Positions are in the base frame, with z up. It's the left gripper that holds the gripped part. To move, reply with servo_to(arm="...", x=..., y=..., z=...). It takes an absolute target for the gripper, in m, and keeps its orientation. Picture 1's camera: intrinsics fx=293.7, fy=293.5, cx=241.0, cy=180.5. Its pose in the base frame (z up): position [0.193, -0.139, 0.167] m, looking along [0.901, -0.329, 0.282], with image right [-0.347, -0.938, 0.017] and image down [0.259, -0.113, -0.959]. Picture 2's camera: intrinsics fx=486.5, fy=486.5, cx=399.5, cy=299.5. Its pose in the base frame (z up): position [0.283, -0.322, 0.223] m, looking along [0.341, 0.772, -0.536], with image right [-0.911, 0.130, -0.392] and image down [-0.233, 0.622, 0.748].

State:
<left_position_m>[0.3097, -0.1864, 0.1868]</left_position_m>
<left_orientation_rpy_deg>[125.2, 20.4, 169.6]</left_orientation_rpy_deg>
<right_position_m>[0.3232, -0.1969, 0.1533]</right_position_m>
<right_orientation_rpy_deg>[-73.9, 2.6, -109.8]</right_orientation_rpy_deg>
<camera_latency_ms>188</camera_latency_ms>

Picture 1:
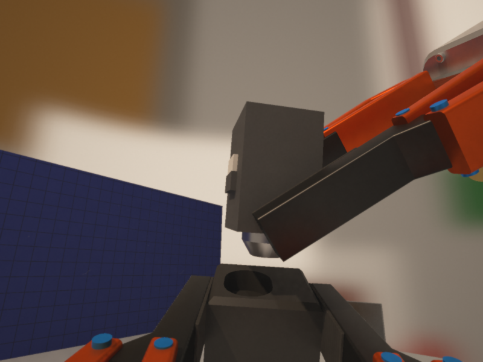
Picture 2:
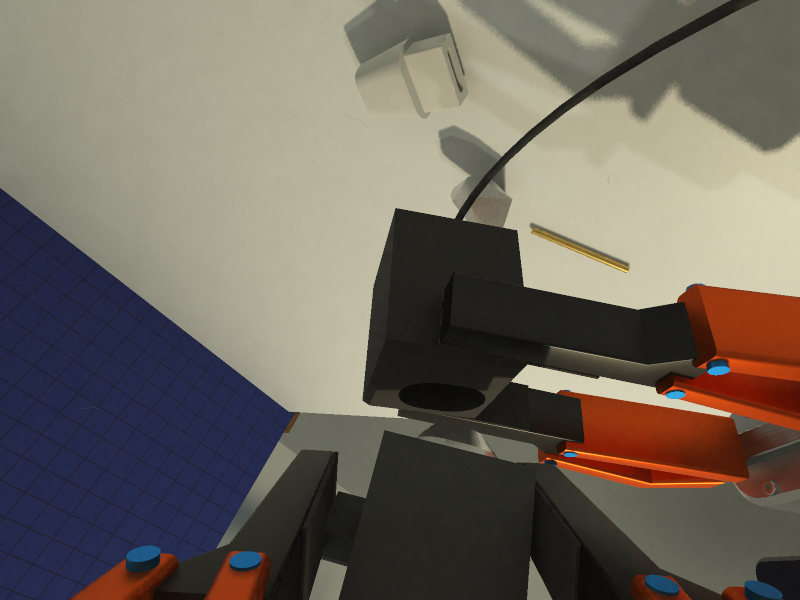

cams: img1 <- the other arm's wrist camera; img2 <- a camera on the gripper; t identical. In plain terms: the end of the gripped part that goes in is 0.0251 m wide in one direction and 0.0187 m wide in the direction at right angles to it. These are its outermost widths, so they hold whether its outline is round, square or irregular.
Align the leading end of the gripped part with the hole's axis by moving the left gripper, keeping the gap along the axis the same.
servo_to(arm="left", x=0.3142, y=-0.1818, z=0.1881)

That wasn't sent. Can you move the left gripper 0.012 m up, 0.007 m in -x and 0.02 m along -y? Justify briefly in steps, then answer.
Now at [0.3097, -0.1864, 0.1868]
Move by [-0.0070, -0.0200, 0.0120]
x: 0.3097 - 0.0070 = 0.3027
y: -0.1864 - 0.0200 = -0.2064
z: 0.1868 + 0.0120 = 0.1988
=> servo_to(arm="left", x=0.3027, y=-0.2064, z=0.1988)
